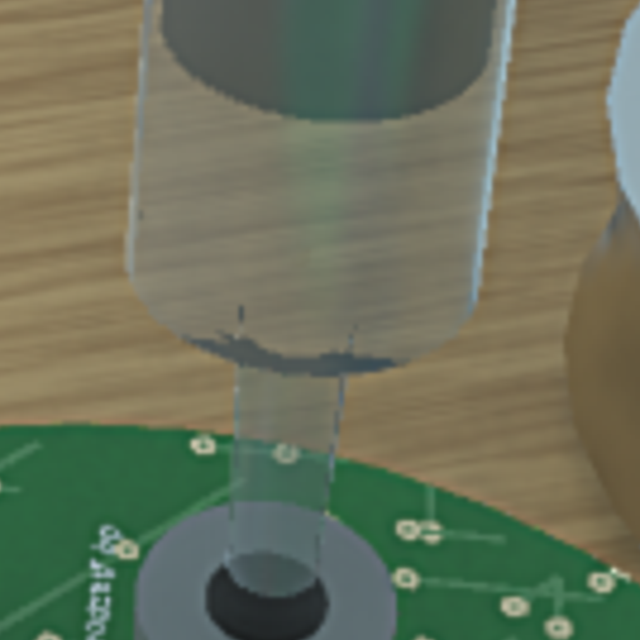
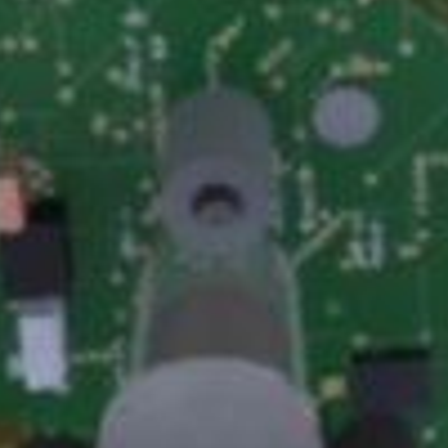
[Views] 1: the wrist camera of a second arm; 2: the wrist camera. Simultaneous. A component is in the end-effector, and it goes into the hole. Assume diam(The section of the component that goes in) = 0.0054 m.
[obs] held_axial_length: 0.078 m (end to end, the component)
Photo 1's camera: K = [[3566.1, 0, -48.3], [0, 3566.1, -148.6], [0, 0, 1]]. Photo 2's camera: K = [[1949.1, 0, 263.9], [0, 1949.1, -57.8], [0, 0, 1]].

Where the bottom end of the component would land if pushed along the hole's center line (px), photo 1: [269, 602]
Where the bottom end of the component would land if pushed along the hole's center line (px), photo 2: [218, 207]
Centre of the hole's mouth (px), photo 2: [216, 206]
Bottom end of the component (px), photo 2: [218, 220]
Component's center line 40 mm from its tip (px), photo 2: [217, 403]
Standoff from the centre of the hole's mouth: 2.7 mm
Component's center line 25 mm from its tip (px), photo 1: [314, 137]

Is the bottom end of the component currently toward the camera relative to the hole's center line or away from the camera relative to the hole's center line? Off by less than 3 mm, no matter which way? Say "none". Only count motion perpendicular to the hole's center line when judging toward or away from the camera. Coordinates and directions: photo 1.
none
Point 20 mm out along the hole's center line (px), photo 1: [288, 311]
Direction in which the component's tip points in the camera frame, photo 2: [-0.02, -0.28, 0.96]

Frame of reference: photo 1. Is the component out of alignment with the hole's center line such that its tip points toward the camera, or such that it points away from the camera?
Toward

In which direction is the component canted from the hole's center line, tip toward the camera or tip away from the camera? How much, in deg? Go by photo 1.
Toward, 8.9 deg
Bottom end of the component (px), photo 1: [272, 566]

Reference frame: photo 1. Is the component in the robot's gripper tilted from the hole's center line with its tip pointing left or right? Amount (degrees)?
Left, 0.9 deg
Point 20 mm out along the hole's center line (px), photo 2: [215, 313]
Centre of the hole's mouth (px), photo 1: [266, 600]
